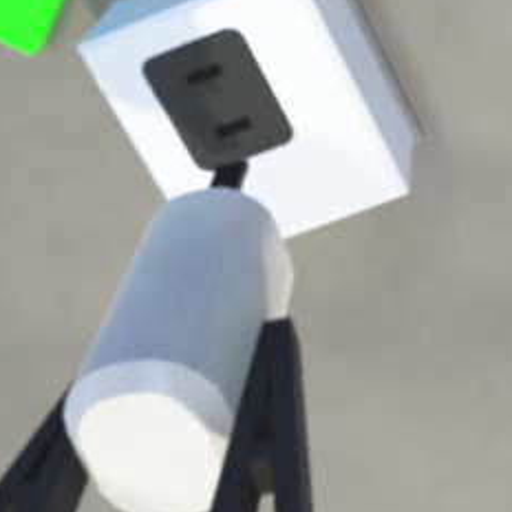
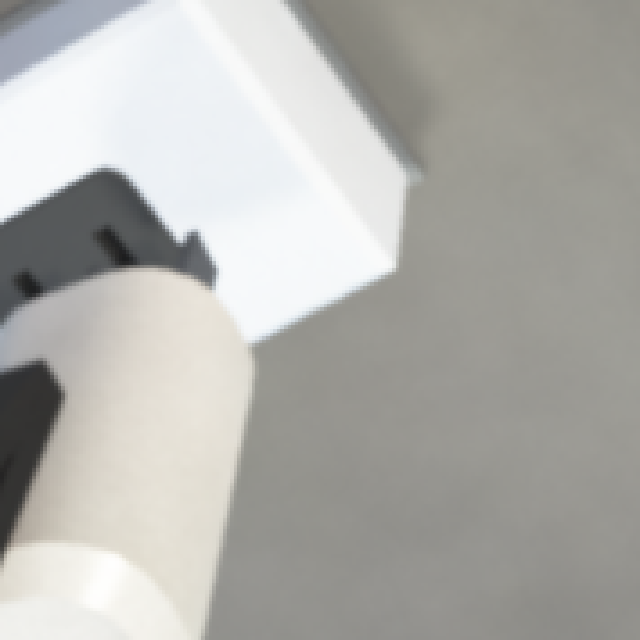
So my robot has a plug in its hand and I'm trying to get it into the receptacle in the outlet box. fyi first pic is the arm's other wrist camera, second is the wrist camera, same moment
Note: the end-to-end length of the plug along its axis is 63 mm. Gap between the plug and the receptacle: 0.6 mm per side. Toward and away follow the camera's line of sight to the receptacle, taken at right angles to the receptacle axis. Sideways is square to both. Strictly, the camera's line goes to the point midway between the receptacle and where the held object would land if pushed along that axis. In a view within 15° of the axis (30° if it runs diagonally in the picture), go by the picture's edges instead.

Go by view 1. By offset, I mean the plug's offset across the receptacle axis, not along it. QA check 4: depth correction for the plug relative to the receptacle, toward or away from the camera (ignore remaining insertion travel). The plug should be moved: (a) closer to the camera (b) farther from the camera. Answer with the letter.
a
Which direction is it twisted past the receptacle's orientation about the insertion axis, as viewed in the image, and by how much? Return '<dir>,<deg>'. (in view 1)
clockwise,10
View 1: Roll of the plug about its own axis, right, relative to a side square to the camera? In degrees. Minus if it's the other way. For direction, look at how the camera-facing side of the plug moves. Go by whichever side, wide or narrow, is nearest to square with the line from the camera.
-33
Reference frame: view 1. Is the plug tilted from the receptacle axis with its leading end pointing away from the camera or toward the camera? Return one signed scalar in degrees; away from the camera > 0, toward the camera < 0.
-1
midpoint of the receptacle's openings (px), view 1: (218, 101)
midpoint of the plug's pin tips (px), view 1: (243, 192)
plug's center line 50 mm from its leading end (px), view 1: (176, 386)
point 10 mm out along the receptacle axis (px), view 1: (207, 126)
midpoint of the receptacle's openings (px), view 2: (76, 273)
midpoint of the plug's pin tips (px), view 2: (154, 267)
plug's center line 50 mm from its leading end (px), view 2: (54, 576)
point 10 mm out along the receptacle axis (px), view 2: (55, 320)
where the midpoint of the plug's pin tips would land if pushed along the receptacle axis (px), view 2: (172, 218)
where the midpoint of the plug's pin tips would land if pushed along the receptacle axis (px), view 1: (254, 162)
